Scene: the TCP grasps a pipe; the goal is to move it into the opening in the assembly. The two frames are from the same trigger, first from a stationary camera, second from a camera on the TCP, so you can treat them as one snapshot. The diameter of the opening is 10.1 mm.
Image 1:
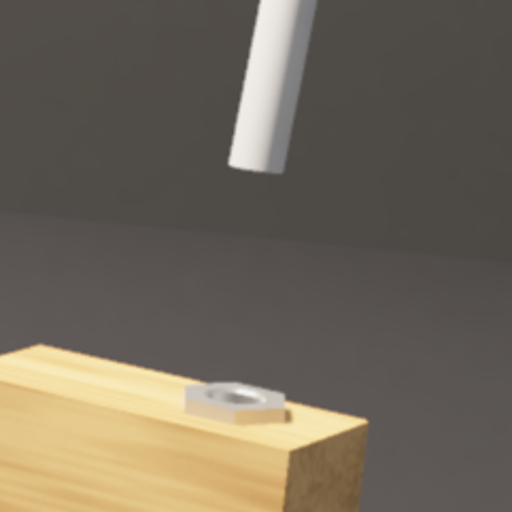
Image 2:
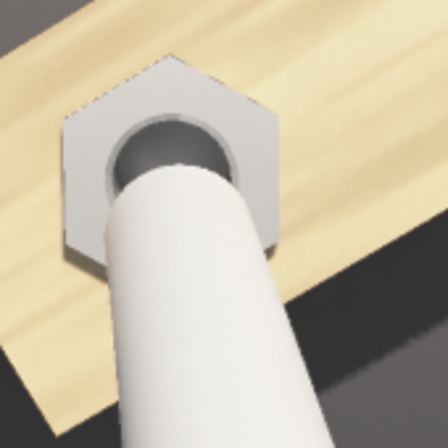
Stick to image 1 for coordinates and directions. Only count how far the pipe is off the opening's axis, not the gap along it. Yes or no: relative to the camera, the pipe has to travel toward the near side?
Yes

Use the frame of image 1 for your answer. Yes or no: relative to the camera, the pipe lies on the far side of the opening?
Yes

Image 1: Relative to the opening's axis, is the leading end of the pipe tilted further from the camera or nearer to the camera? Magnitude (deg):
nearer, 7°

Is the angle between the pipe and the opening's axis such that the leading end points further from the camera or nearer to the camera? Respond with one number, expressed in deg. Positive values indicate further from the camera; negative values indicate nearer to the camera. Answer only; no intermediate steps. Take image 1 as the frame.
-7

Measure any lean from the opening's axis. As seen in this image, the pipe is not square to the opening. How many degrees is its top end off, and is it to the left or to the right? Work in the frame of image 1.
5 degrees, to the right

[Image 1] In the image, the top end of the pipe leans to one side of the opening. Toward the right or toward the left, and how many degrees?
Toward the right, 5°
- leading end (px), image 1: x=256, y=169
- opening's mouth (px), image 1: x=234, y=396
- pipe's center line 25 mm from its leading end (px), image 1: x=282, y=34
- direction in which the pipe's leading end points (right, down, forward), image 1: [-0.16, 0.98, 0.14]
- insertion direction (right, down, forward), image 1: [-0.04, 0.97, 0.24]
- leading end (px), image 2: x=178, y=237
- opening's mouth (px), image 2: x=171, y=180
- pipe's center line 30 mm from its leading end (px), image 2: x=210, y=383
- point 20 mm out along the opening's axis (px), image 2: x=168, y=203
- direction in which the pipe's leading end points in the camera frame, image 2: [0.01, -0.29, 0.96]
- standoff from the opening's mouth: 43.1 mm
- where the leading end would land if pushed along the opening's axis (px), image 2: x=182, y=179
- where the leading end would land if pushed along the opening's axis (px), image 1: x=232, y=394
